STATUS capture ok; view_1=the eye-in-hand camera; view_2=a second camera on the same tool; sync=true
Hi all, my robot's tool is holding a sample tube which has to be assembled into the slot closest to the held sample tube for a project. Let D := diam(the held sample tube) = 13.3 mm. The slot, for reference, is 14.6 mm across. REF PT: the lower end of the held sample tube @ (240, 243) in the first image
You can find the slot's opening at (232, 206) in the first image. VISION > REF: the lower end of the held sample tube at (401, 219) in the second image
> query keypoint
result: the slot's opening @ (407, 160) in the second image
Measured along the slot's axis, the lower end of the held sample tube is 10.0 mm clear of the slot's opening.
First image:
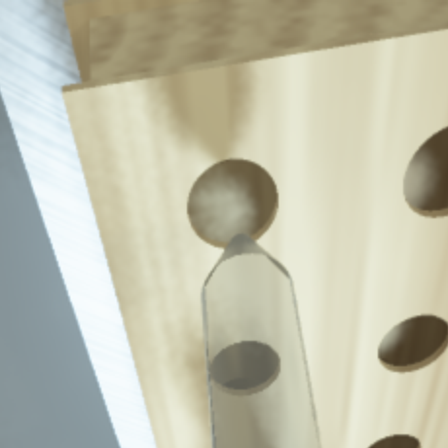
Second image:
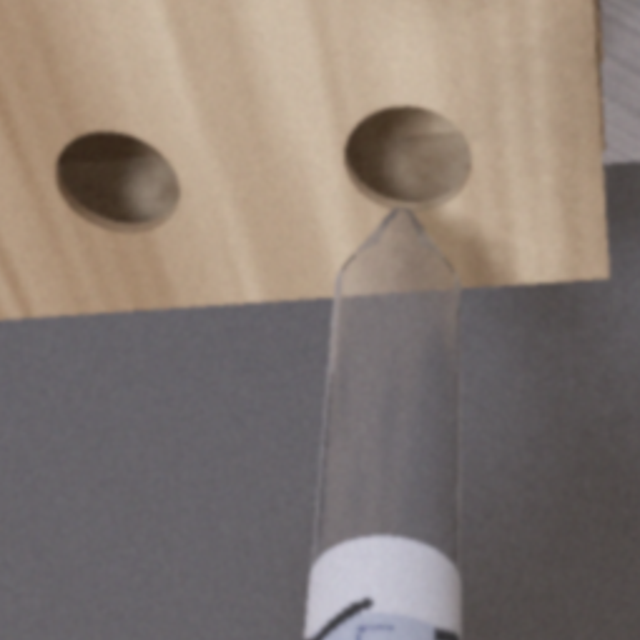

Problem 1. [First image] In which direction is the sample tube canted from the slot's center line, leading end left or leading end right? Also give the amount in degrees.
right, 2.2 degrees
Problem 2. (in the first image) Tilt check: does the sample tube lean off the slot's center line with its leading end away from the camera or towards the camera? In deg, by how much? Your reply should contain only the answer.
away, 0.5 degrees
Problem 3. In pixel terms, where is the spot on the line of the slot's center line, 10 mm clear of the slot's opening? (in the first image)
(240, 246)
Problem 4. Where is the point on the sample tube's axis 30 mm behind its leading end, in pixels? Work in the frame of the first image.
(259, 390)
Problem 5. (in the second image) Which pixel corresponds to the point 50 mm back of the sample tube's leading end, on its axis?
(385, 576)
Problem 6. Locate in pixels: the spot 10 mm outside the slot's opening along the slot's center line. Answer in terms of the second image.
(401, 216)
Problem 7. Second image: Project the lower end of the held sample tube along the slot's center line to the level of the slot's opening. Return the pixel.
(407, 164)
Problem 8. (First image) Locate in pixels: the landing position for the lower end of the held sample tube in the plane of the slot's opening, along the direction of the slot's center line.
(233, 203)
